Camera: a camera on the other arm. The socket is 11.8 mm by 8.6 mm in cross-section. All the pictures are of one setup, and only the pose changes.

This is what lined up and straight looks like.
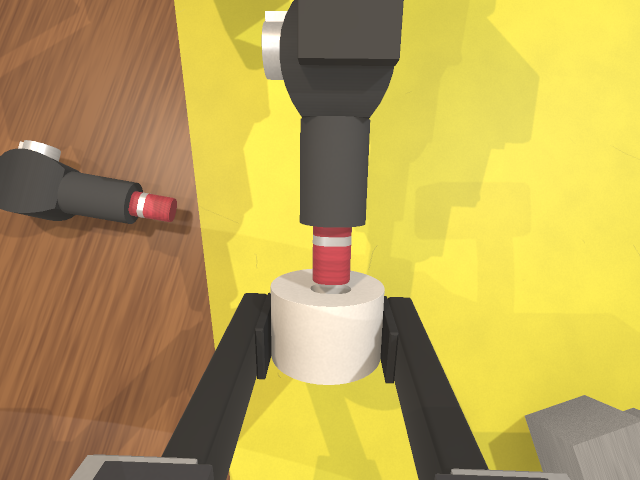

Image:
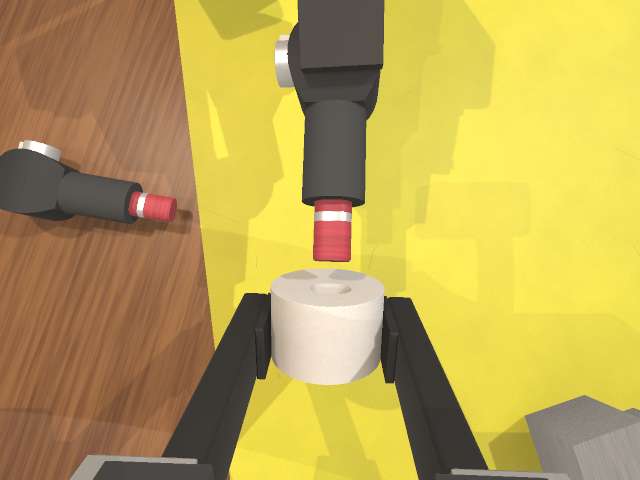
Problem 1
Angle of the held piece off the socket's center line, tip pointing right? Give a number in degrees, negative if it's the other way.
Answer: 0

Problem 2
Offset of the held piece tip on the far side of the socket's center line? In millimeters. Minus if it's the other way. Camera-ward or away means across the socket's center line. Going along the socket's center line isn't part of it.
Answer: 0

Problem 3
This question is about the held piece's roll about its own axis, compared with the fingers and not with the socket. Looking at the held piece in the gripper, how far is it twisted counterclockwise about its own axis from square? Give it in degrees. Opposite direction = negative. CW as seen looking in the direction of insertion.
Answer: 0

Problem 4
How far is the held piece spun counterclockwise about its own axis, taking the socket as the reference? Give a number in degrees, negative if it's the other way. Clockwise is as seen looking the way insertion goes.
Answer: -5
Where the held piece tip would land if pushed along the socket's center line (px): x=330, y=288

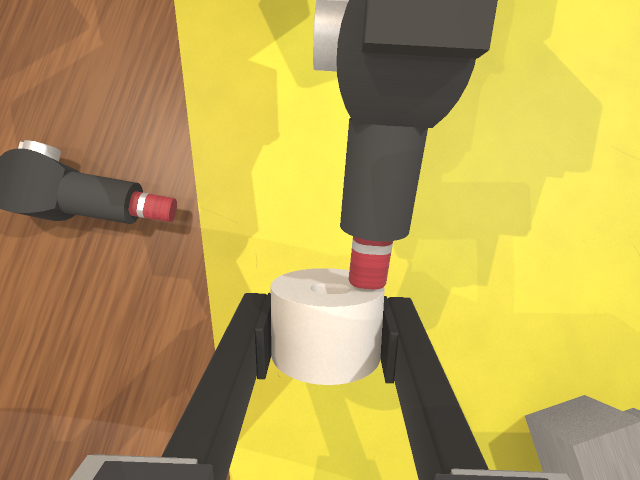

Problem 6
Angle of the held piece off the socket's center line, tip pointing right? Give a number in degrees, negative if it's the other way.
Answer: -3

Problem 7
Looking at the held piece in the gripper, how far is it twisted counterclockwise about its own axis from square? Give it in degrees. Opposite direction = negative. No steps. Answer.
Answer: 0

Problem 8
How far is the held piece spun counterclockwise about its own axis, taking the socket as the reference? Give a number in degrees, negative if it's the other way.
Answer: 0
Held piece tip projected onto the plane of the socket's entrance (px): x=366, y=289

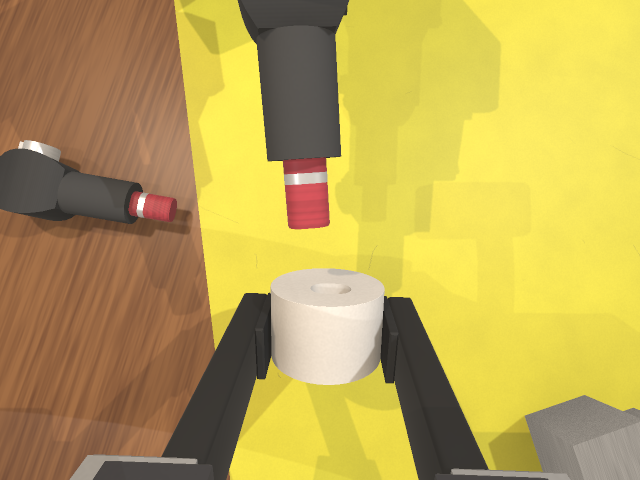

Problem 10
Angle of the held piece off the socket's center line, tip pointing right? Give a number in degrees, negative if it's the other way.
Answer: 5

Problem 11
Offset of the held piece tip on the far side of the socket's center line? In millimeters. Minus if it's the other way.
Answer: -7

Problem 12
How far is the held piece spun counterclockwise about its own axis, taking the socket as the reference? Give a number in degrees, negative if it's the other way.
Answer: 8
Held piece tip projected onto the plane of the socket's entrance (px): x=308, y=297

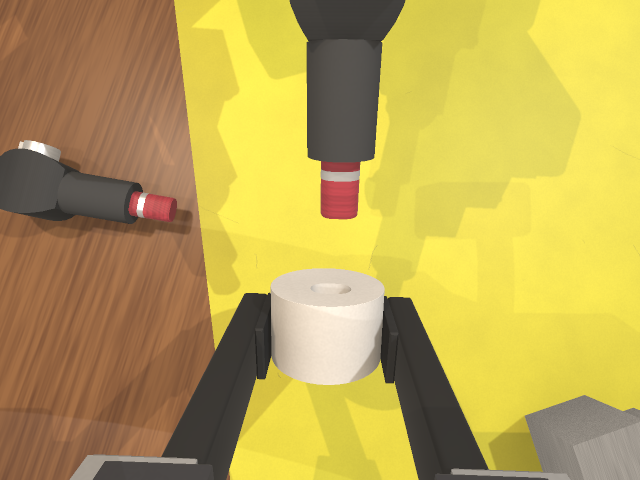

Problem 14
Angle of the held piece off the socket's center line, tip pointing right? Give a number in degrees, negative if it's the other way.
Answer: 0

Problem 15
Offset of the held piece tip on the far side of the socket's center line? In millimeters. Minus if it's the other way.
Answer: 6

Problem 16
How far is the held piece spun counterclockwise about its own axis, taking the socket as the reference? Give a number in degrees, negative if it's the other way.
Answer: 0
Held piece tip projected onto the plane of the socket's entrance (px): x=336, y=282

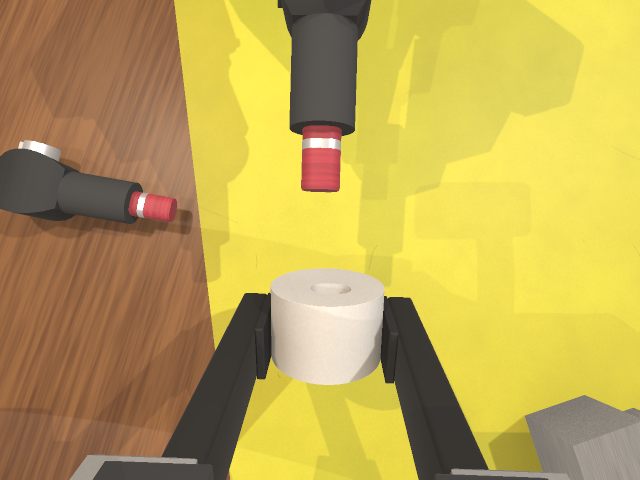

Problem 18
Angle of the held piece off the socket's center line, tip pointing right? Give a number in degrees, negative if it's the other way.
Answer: 0

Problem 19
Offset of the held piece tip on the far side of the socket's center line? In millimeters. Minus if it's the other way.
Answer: 2

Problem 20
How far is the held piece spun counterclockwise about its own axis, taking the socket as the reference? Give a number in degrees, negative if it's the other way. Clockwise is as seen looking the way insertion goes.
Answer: 0
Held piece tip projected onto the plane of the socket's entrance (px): x=318, y=285

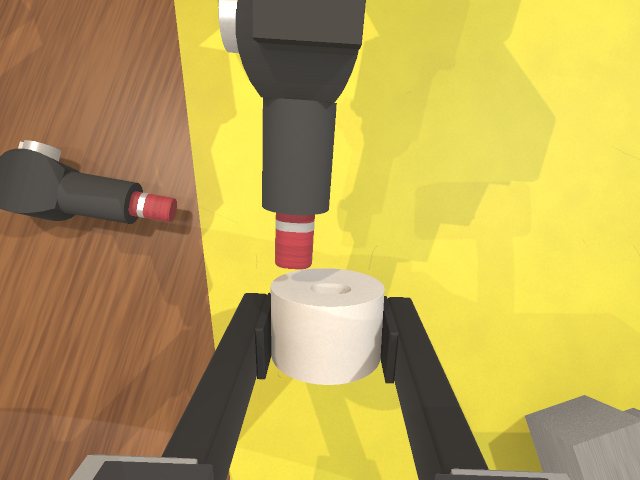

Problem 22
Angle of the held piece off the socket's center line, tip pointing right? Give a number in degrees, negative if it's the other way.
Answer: -2

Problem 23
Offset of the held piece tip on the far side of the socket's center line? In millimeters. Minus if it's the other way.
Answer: 2

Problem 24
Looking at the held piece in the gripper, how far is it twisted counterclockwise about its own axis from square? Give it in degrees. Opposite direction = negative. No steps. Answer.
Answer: 0

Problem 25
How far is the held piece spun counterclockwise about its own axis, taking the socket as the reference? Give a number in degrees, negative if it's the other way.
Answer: 0
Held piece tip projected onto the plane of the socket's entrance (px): x=293, y=285

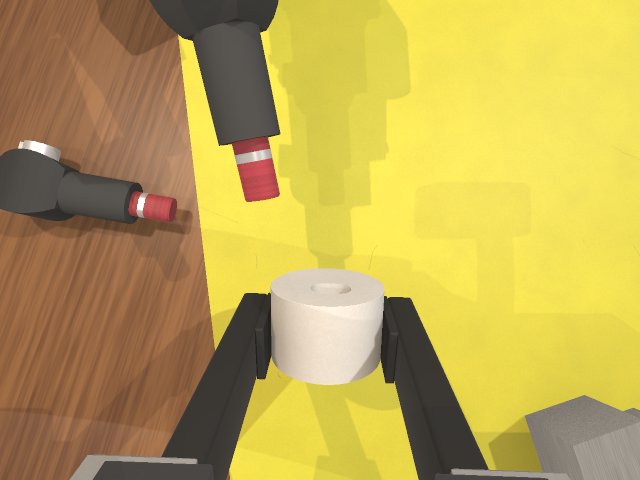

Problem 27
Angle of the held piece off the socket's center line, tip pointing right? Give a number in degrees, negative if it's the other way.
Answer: 11

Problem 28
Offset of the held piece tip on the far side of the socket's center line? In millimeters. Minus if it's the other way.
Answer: 9

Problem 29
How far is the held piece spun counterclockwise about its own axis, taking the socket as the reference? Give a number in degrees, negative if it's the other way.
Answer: -20
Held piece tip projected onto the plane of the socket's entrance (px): x=264, y=278
